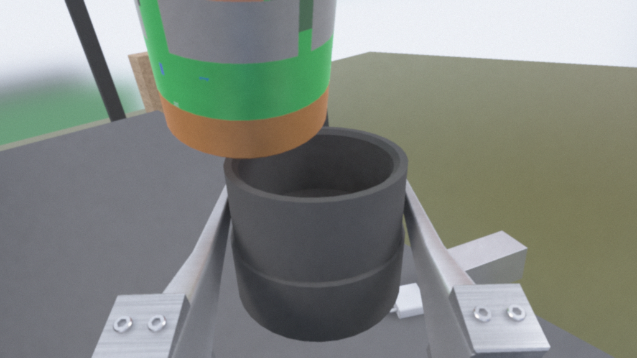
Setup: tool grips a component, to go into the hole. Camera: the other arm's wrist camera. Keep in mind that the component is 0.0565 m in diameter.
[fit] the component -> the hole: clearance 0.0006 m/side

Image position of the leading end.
[248, 112]
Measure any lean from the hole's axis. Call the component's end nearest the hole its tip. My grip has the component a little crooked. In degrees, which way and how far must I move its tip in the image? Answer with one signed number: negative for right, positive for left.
-3°
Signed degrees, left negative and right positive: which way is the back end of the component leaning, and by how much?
+3°
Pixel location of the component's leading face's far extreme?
[251, 76]
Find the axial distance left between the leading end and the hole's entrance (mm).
16.0
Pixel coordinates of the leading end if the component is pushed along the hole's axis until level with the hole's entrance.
[253, 152]
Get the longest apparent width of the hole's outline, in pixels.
157
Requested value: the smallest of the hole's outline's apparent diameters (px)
64
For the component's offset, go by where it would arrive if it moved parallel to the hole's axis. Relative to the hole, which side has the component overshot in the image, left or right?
Left
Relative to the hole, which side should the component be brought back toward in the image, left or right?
Right
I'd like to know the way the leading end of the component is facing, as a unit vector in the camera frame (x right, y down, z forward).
[-0.06, 0.72, 0.69]
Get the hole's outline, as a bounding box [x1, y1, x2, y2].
[237, 130, 394, 194]
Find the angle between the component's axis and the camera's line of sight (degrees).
57
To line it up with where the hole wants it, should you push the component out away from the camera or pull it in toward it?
Pull in
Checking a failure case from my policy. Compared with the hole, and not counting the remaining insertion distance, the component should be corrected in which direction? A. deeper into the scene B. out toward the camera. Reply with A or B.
B
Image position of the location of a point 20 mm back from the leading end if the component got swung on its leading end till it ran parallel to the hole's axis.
[242, 54]
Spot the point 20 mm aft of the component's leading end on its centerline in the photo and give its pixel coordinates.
[244, 60]
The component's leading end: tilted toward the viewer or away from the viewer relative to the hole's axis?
Away
